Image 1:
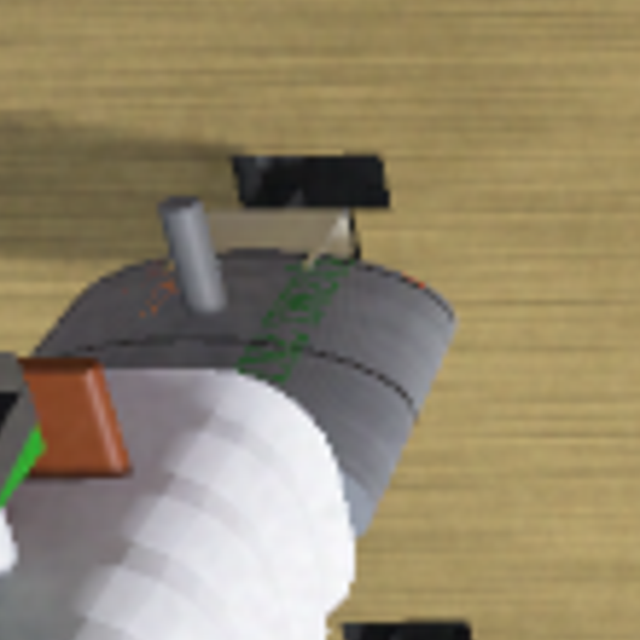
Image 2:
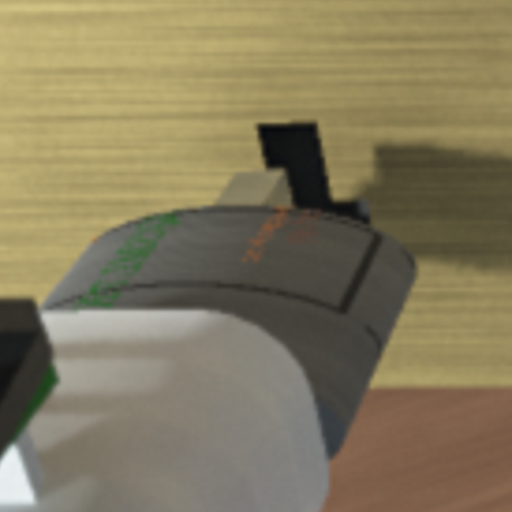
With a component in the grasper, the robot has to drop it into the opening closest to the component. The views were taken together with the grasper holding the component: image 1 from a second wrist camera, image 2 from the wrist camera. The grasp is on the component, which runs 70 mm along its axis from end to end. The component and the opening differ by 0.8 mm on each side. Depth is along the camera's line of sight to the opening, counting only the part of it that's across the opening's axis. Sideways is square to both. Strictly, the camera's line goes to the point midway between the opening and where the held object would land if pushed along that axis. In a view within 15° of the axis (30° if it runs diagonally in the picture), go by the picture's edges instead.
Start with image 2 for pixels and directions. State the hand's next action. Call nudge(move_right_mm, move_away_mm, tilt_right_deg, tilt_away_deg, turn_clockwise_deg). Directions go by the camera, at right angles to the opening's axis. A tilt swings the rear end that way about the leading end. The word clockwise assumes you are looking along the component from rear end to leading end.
nudge(0.0, 0.0, 0, 0, 0)
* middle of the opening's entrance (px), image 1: [320, 228]
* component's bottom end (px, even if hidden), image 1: [292, 273]
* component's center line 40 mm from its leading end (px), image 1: [129, 535]
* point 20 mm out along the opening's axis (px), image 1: [254, 334]
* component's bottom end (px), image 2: [275, 226]
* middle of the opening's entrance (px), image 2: [299, 186]
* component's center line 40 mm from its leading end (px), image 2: [133, 456]
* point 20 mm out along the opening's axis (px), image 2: [242, 279]
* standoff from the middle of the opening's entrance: 9.0 mm
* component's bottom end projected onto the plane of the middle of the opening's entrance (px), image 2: [299, 186]
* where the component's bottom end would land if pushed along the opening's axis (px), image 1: [320, 228]
